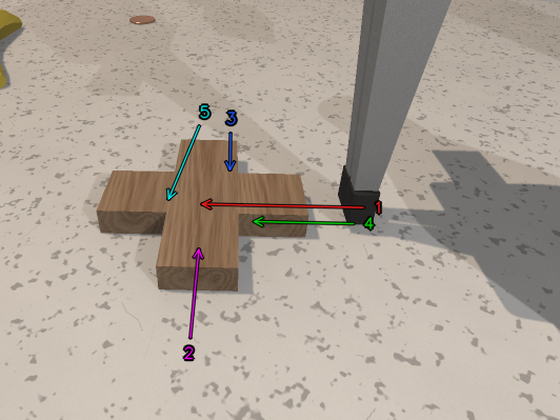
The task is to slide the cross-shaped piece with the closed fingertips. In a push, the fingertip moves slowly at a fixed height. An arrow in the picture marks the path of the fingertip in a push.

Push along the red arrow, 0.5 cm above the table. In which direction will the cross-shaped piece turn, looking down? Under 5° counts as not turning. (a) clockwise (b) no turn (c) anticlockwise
b

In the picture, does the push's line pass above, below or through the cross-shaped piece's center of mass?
Through it

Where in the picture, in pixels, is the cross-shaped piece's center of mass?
(204, 202)

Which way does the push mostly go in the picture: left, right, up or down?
left

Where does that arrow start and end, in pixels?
From (363, 207) to (202, 204)
